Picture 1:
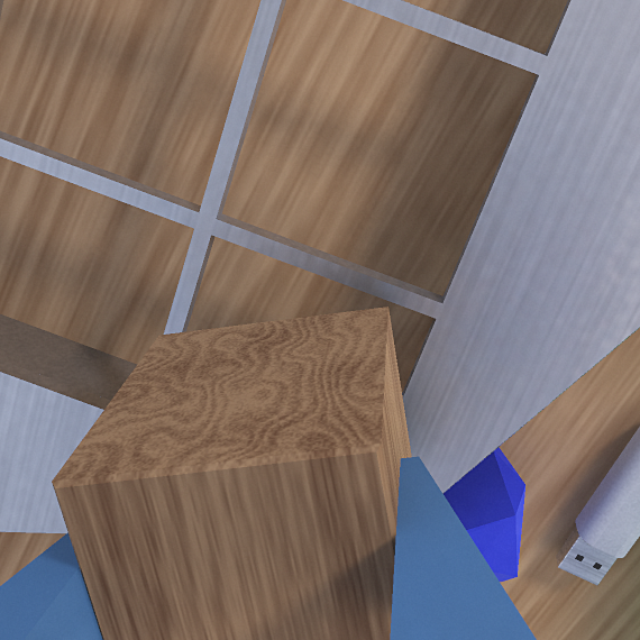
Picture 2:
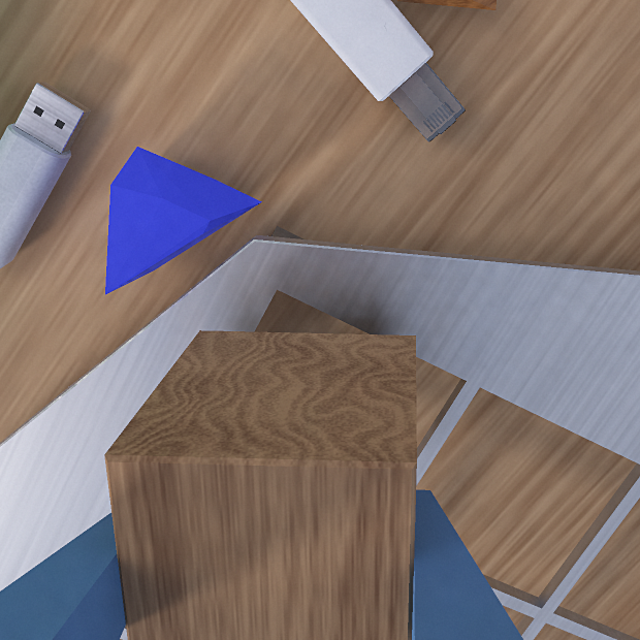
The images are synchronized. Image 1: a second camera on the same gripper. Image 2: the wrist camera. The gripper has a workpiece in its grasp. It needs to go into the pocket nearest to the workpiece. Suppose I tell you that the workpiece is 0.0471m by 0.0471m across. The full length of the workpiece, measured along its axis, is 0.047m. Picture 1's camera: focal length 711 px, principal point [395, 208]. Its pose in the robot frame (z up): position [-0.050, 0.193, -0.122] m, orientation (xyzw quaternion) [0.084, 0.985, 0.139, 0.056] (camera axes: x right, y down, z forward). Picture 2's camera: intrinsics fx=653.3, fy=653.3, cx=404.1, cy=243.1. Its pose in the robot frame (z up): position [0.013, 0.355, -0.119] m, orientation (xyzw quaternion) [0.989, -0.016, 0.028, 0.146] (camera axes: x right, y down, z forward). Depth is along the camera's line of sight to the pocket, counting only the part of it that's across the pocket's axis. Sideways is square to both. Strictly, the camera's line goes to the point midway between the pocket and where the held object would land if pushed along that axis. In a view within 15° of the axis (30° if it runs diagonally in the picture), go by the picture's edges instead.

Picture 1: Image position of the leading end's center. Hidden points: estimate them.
[294, 420]
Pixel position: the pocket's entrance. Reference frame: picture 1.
[288, 375]
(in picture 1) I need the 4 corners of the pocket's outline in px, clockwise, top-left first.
[211, 234], [436, 318], [358, 503], [153, 427]
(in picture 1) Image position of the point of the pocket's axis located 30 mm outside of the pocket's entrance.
[250, 458]
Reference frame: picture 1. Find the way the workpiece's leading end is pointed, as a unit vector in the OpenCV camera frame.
[0.01, -0.28, 0.96]
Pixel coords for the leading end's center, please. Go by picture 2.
[310, 426]
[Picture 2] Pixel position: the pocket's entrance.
[325, 421]
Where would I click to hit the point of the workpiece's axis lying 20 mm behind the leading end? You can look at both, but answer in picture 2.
[295, 481]
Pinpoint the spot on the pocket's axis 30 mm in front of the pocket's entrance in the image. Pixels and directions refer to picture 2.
[317, 502]
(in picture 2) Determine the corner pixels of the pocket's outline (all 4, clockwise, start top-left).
[276, 289], [466, 381], [367, 536], [185, 460]
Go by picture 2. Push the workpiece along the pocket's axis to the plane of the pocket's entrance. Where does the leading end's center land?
[313, 403]
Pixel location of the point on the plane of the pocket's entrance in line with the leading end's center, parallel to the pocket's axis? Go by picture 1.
[304, 394]
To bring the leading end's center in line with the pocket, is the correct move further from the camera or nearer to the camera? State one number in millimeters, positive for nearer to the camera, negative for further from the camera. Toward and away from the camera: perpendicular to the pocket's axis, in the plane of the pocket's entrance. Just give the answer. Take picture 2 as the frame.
-4.7
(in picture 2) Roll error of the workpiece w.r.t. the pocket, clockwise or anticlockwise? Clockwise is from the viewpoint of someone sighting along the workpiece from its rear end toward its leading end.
anticlockwise
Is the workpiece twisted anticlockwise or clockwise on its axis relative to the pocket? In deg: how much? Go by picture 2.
28° anticlockwise
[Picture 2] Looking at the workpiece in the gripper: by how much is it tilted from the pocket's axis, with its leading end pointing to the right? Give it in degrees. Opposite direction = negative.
4
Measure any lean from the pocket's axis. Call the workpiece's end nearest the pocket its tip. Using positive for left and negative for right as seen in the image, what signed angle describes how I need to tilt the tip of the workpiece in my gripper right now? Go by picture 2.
4°
